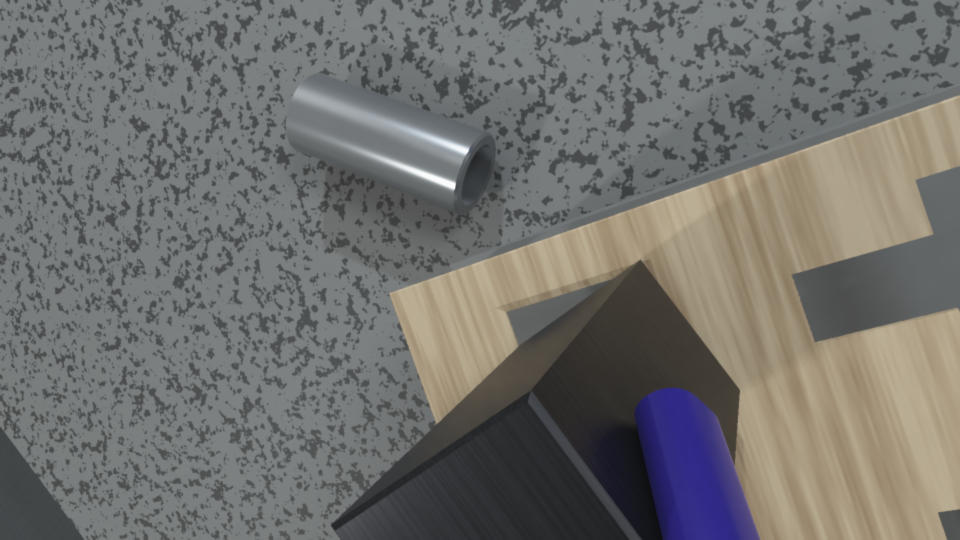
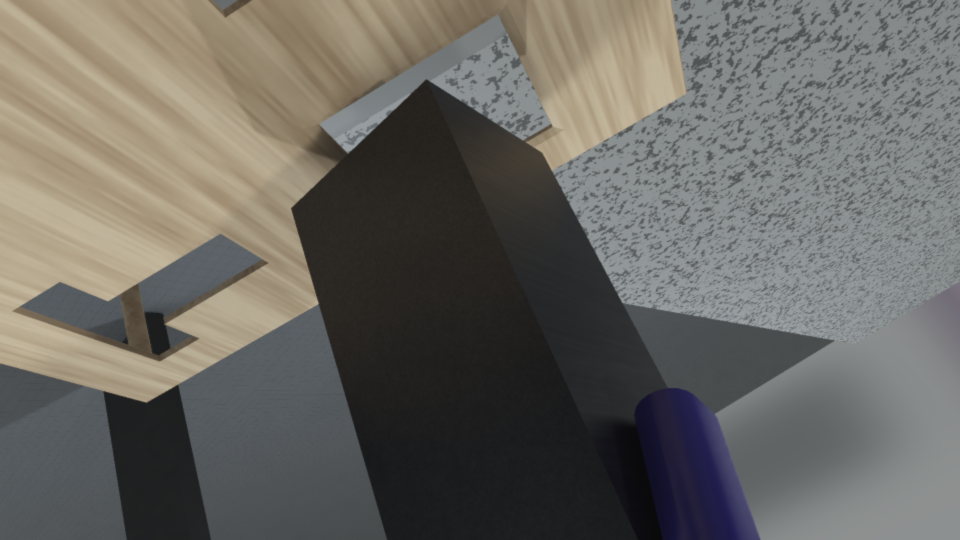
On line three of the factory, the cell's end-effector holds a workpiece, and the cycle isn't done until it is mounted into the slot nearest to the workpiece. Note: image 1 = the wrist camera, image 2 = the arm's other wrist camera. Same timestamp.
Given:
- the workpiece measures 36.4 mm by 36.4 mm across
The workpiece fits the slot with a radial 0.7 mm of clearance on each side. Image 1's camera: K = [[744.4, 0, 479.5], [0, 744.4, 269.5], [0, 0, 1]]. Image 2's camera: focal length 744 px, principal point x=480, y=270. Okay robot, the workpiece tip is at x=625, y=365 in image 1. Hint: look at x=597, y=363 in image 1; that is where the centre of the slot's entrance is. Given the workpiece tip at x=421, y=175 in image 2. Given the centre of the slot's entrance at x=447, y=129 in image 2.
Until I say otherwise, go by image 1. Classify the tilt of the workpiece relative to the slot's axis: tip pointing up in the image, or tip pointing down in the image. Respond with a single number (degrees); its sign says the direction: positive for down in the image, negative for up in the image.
-1

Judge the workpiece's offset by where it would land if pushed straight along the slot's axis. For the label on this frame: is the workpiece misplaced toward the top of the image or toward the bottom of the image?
Top

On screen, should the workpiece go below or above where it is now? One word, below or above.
below

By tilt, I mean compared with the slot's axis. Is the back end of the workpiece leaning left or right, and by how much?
Right, 2°

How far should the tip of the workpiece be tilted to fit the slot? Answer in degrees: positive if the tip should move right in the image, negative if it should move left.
+2°

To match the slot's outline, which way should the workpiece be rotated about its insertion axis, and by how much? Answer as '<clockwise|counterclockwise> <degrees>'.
clockwise 18

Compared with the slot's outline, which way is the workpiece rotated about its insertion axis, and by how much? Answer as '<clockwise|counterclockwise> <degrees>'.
counterclockwise 18

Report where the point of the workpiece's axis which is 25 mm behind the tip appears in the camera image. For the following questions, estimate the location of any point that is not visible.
x=605, y=402

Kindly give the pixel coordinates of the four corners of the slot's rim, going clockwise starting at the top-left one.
x=504, y=312, x=644, y=269, x=697, y=418, x=553, y=450

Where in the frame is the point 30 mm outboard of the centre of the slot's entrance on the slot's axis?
x=564, y=403

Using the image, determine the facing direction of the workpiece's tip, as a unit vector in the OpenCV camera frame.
[0.34, -0.19, 0.92]

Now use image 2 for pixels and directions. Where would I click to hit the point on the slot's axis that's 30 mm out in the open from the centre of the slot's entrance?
x=506, y=247

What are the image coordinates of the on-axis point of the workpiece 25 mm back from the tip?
x=463, y=278

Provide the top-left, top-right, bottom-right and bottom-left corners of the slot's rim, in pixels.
x=318, y=128, x=500, y=17, x=554, y=129, x=407, y=215

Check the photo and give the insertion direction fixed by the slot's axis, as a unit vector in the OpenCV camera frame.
[-0.37, -0.80, 0.47]

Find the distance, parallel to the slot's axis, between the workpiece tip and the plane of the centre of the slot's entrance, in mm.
7.0 mm

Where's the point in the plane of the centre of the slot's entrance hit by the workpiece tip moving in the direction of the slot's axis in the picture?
x=409, y=149

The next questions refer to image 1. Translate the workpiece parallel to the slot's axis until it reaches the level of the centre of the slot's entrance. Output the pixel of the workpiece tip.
x=631, y=357

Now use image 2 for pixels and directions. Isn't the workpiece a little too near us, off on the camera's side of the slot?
No
